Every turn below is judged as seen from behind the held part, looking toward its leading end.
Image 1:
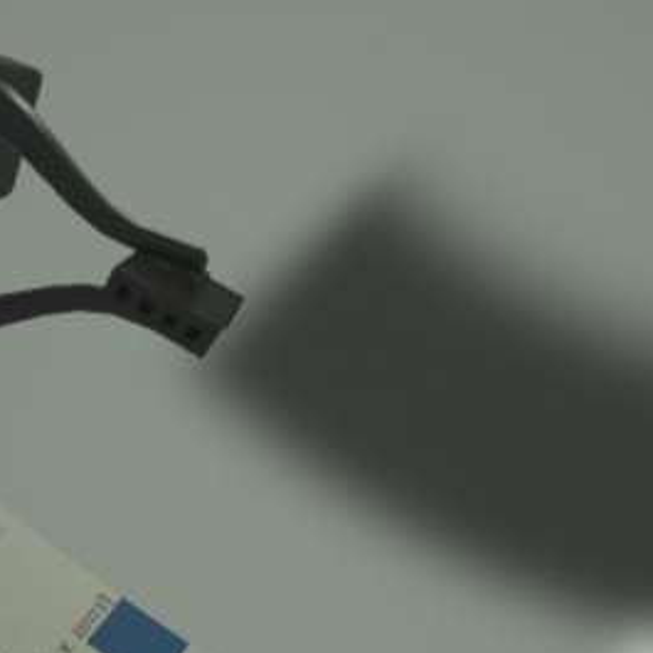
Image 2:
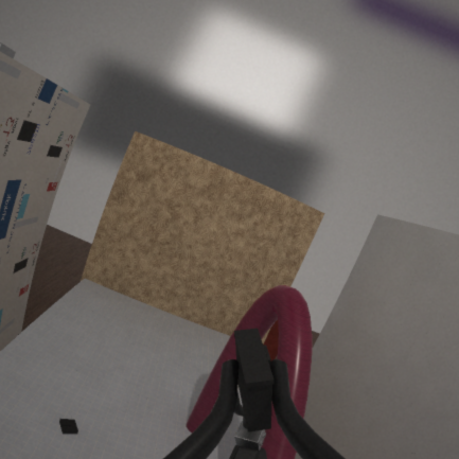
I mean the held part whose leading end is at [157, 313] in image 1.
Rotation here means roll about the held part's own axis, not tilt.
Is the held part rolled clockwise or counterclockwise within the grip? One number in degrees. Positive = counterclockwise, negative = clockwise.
10
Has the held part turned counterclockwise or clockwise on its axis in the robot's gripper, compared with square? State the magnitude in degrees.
counterclockwise, 10 degrees
